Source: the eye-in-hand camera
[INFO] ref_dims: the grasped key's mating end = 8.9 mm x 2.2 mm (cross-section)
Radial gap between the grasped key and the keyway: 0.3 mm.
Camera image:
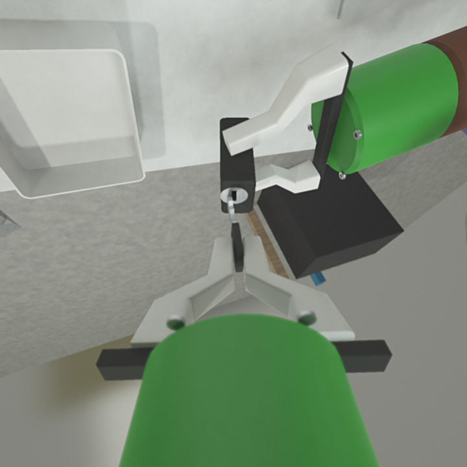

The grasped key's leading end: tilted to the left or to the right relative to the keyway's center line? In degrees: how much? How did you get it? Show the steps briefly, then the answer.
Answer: Leading end at (229, 198)
30 mm back along its center line: (237, 247)
If it were straight, that would be at (230, 248)
The difference has a component of 6.5 px to the right
At about 2.02 px/mm, that's 6.5 / 2.02 = 3.2 mm
Its tail end leans asin(3.2 / 30) = 6° that way, so its leading end points to the left
Final answer: 6° left
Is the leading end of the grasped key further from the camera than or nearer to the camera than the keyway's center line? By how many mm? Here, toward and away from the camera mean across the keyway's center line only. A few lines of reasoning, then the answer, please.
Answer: Leading end at (229, 198), keyway at (234, 196)
Gap along the axis ≈ 0.3 mm
Pushed straight in, it lands at (229, 197)
Its miss has a component of 1.6 px further from the camera
Scale that way ≈ 1.07 px/mm
Offset = 1.6 / 1.07 = 1.5 mm
Final answer: 1.5 mm further
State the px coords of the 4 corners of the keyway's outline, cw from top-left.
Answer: (231, 190), (236, 190), (236, 201), (231, 201)
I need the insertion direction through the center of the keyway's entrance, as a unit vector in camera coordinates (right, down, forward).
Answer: [-0.03, -0.89, 0.46]
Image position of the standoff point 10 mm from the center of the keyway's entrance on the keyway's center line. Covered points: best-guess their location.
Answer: (234, 211)
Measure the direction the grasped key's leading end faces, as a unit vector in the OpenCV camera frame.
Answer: [-0.14, -0.88, 0.46]
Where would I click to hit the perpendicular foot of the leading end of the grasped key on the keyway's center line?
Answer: (234, 196)
